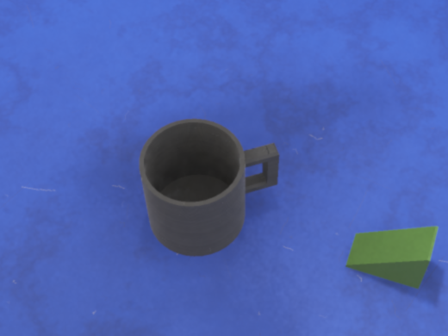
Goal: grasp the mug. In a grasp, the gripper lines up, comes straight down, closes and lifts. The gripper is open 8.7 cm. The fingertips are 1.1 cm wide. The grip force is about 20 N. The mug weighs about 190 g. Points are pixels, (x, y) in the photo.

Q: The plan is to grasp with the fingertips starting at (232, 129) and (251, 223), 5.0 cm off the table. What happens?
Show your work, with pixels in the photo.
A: Way in: clear.
The fingers overlap it by 2.6 cm from their tips.
Width at the pads: 4.4 cm
Once gripped, the pads press on it head-on.
Weight: about 190 g
Center of mass: (202, 190), 2.9 cm horizontally from the middle of where it's gripped
The pads can hold that.
Answer: It's held firmly, and lifts cleanly.
